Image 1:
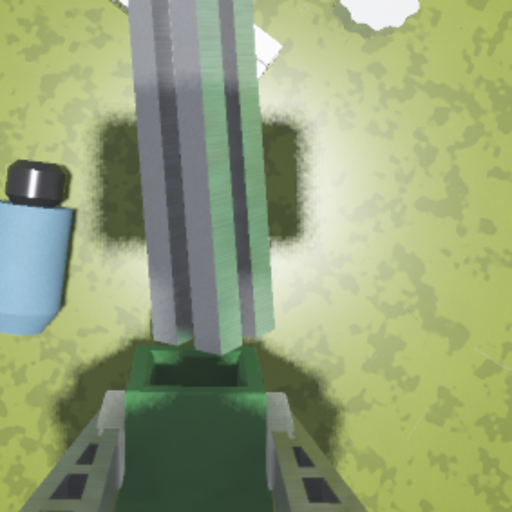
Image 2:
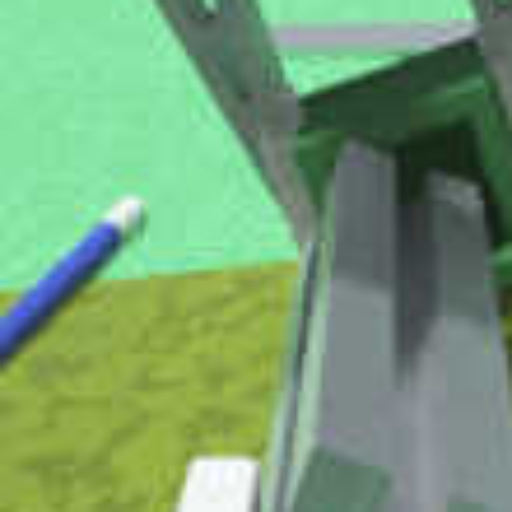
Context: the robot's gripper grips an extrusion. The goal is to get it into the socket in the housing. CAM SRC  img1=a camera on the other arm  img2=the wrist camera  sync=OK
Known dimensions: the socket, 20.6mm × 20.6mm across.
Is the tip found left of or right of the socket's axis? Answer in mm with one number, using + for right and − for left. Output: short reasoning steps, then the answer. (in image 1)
Tip at (214, 334), socket at (195, 367)
Gap along the axis ≈ 8.4 mm
Pushed straight in, it lands at (214, 370)
Its miss has a component of 18.6 px right
Scale that way ≈ 4.29 px/mm
Offset = 18.6 / 4.29 = 4.3 mm
So: 4.3
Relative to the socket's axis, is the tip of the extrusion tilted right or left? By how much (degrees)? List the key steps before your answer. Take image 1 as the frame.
Tip at (214, 334)
50 mm back along its center line: (198, 117)
If it were straight, that would be at (216, 117)
The difference has a component of 17.9 px left
At about 4.4 px/mm, that's 17.9 / 4.4 = 4.1 mm
Its tail end leans asin(4.1 / 50) = 5° that way, so its tip points right
So: right, 5 degrees
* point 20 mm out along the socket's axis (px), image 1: (196, 282)
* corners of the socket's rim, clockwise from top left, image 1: (154, 351), (237, 352), (242, 384), (148, 383)
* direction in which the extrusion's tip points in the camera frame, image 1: [0.07, 1.00, 0.06]
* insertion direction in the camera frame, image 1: [-0.01, 1.00, 0.05]
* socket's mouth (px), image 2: (423, 209)
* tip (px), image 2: (387, 227)
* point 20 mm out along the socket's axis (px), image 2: (415, 257)
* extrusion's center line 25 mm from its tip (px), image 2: (386, 286)
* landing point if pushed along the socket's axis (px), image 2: (392, 208)
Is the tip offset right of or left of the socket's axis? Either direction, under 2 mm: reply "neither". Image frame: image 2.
left
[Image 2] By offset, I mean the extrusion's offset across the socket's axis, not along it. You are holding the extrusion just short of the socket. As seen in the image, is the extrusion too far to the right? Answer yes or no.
No
